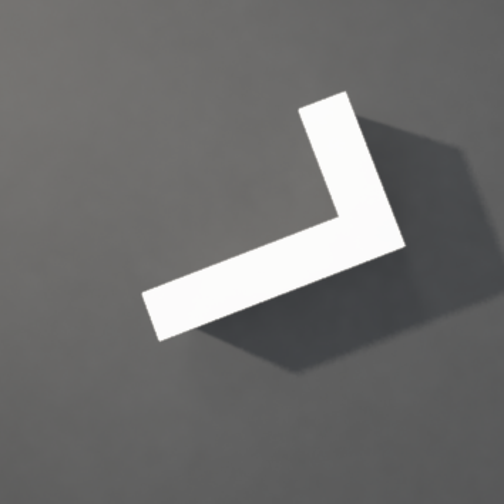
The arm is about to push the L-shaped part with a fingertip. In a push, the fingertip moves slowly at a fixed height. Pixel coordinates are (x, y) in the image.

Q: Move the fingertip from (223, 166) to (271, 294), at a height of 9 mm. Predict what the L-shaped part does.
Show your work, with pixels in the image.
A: In the image, it goes mostly down.
The center of mass is at (302, 234).
The push's line passes left of the center of mass.
Pushing down, left of the center of mass, turns it counterclockwise.
Answer: It slides, and turns counterclockwise by about 25° (seen from above).
